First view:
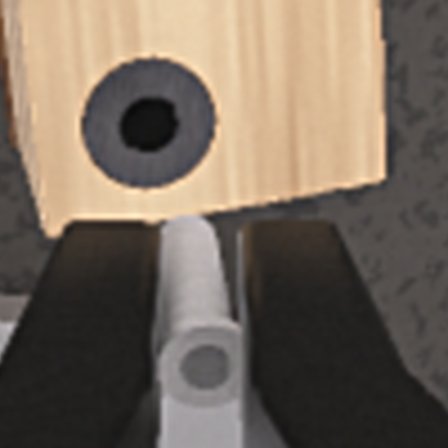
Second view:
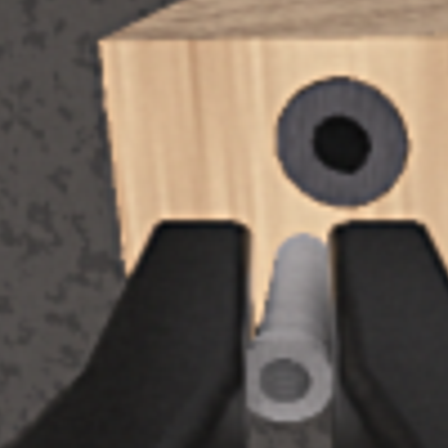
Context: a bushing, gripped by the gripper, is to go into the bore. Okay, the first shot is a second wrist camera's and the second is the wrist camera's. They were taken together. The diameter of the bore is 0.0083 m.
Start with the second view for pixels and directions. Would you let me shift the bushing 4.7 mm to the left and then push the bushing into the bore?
Not yet. Swing the bushing's back end 10° to the left, pivoting on its tip. Then make that move, and push it straight in.
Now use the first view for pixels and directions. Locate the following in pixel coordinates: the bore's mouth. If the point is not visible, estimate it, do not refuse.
[150, 126]
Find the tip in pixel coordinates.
[187, 240]
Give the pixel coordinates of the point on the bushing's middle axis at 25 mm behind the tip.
[205, 357]
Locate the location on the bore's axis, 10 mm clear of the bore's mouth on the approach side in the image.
[166, 148]
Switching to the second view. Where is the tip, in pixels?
[303, 259]
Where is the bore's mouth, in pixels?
[339, 145]
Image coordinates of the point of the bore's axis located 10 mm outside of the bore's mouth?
[324, 167]
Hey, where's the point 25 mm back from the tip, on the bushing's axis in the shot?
[286, 371]
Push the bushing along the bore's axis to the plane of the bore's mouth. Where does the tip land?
[371, 148]
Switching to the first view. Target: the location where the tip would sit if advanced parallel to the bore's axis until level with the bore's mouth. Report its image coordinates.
[118, 128]
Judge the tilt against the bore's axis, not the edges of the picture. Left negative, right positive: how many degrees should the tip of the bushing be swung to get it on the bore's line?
-10°
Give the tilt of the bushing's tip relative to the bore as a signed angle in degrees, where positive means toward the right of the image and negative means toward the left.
+10°
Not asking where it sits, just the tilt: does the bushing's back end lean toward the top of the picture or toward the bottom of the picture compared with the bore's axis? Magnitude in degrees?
0°
